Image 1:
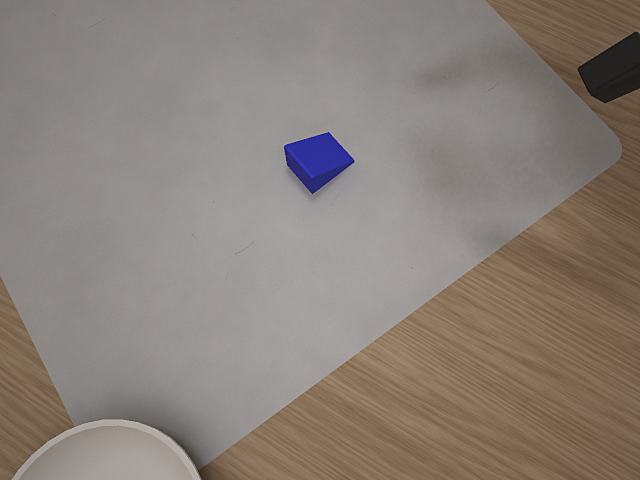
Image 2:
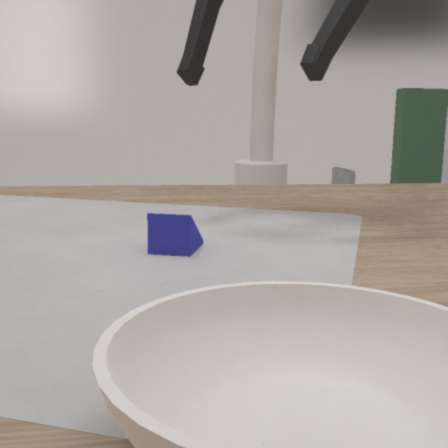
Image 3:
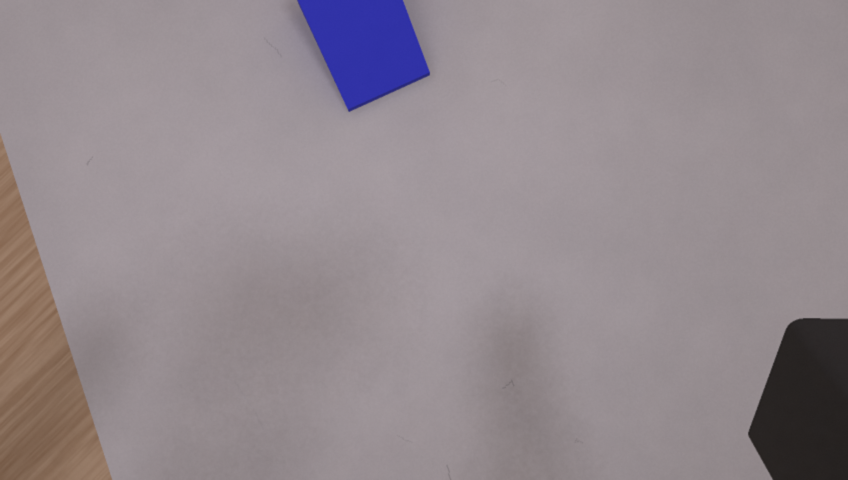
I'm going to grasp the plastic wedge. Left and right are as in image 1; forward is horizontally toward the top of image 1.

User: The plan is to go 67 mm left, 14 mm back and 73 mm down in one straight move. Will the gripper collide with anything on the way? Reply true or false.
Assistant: false
